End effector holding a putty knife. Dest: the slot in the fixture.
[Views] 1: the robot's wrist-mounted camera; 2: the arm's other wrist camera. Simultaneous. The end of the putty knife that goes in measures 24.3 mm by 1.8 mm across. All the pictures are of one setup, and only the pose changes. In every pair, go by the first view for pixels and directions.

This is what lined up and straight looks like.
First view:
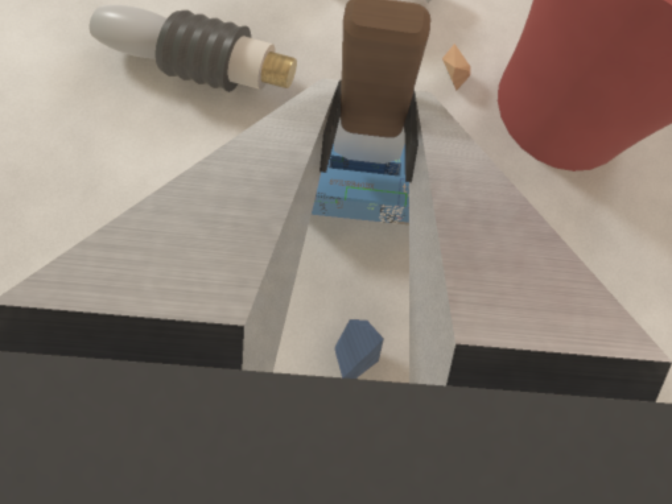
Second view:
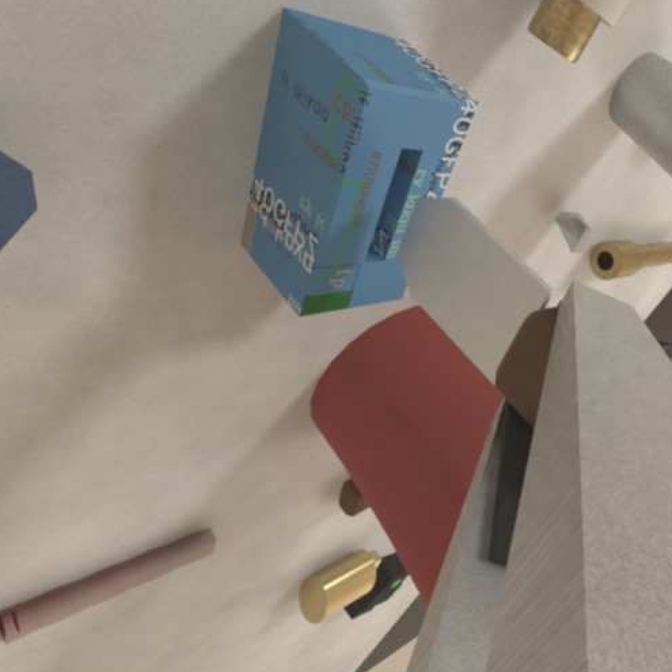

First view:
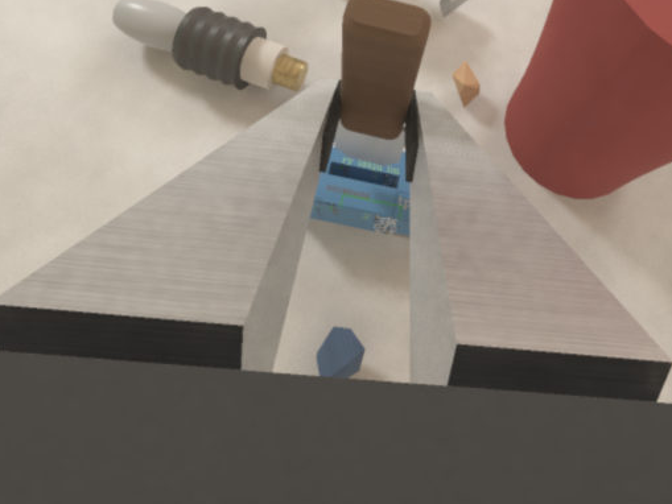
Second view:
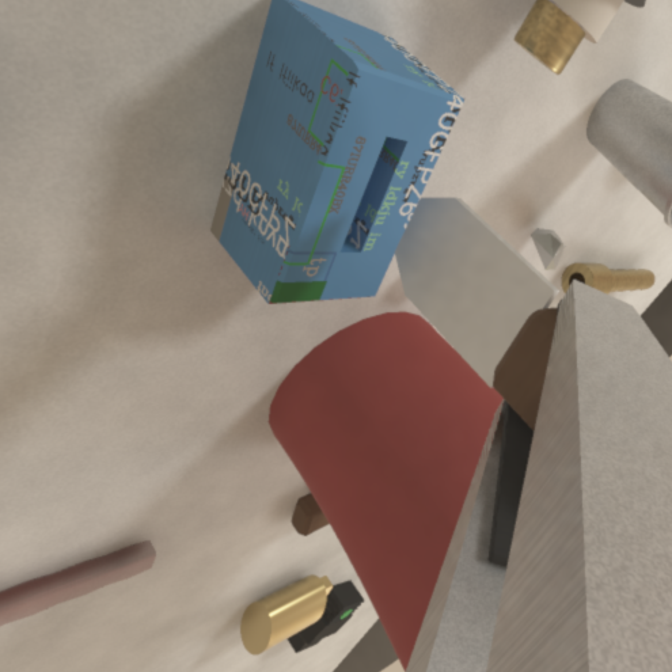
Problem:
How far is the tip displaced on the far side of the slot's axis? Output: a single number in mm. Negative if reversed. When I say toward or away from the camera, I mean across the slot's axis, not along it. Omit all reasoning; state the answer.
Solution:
+2.6

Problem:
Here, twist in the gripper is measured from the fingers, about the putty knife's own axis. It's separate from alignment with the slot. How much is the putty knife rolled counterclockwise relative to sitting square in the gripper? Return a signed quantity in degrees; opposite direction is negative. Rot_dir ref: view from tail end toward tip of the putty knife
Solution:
-7

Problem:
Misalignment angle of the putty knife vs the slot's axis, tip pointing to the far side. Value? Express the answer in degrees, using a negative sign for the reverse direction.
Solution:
0

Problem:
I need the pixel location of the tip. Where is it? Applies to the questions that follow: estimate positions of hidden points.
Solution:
(366, 160)

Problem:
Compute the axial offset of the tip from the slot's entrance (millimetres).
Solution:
9.6 mm

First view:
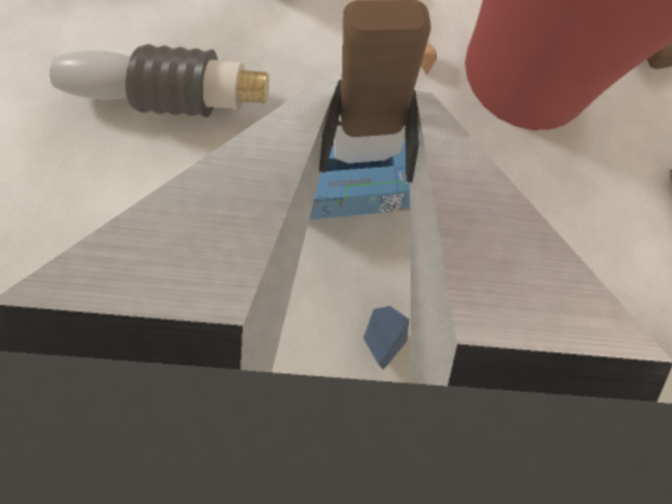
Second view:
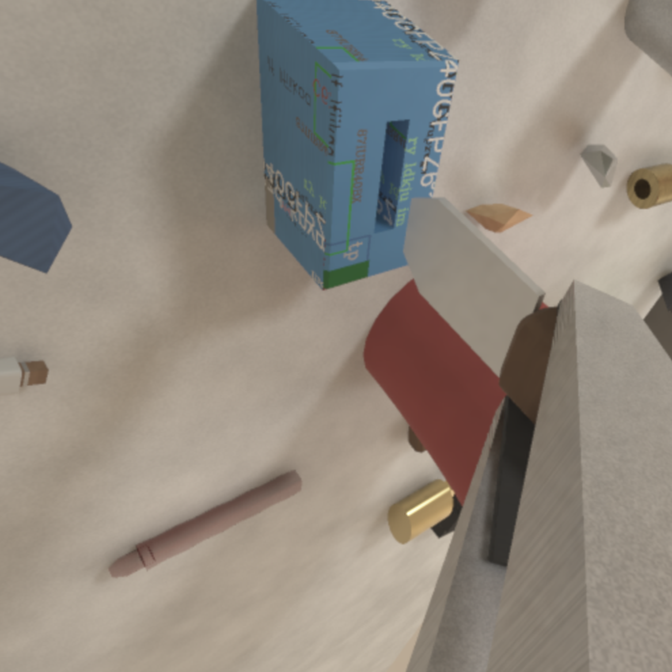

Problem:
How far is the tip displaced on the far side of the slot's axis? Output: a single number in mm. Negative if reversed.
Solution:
-3.5

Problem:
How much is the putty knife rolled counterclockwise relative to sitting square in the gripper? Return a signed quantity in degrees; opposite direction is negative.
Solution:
+12

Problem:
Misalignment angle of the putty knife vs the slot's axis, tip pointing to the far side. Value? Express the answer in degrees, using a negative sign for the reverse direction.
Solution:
0

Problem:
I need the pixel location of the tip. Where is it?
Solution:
(366, 160)

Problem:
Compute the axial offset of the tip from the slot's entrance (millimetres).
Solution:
13.0 mm

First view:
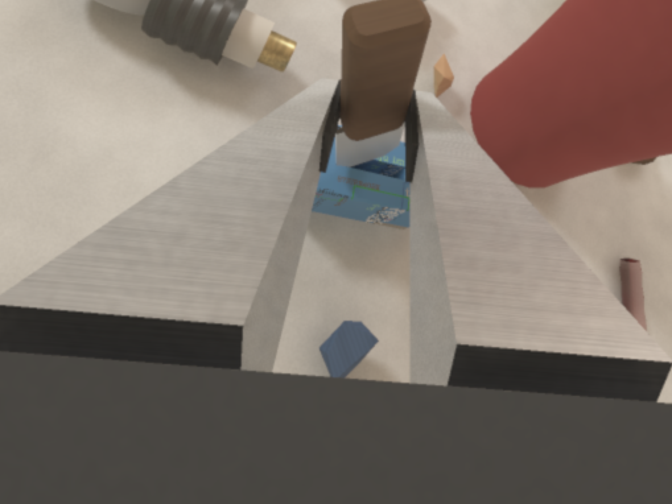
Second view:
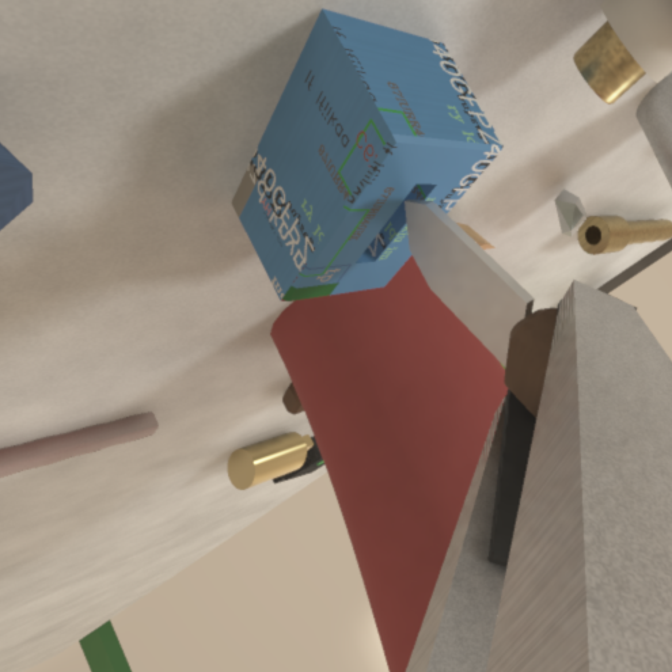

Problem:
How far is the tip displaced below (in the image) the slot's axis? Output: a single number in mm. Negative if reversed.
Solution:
-0.9

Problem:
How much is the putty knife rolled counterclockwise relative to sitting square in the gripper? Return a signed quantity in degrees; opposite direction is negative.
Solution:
+26

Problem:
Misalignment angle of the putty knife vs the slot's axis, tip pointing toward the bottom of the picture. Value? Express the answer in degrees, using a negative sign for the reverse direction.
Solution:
+1

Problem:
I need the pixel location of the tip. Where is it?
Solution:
(366, 160)

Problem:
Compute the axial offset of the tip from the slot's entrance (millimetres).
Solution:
2.3 mm

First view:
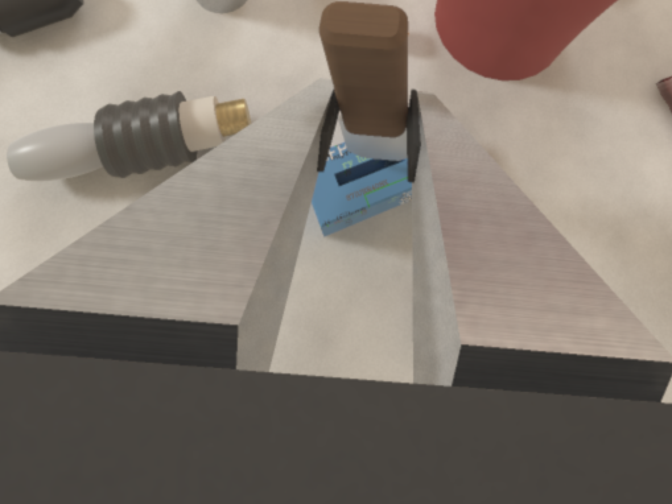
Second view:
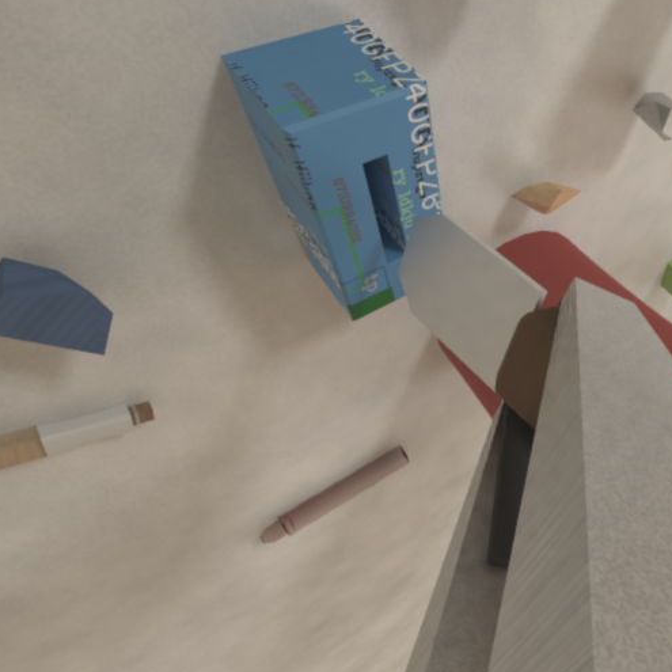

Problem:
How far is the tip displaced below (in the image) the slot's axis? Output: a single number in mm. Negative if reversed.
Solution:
-1.9

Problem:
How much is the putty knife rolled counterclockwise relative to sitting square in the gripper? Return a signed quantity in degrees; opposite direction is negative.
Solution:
0

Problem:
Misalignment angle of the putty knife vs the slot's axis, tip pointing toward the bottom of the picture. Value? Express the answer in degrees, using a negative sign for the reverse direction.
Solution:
+3

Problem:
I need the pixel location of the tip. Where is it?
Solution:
(380, 158)

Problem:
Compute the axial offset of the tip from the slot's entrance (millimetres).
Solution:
6.9 mm
